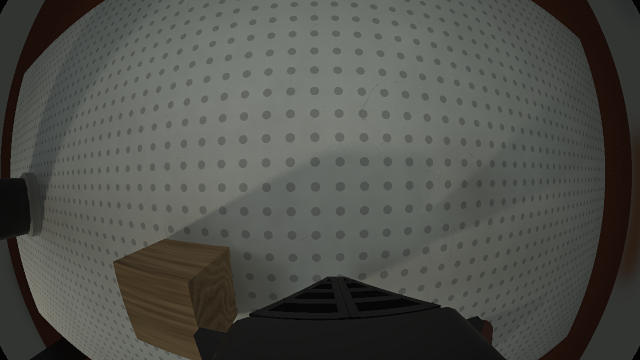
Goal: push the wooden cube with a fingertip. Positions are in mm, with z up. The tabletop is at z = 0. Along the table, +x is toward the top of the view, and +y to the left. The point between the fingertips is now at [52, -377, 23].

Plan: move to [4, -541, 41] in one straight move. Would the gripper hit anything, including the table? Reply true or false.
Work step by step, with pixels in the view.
Path of the gripper's tip: [335, 288] to [540, 313]
Height above the table: 23 mm to 41 mm
Nothing is in the way.
Answer: false

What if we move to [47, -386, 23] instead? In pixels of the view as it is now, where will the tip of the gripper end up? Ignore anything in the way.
[351, 297]
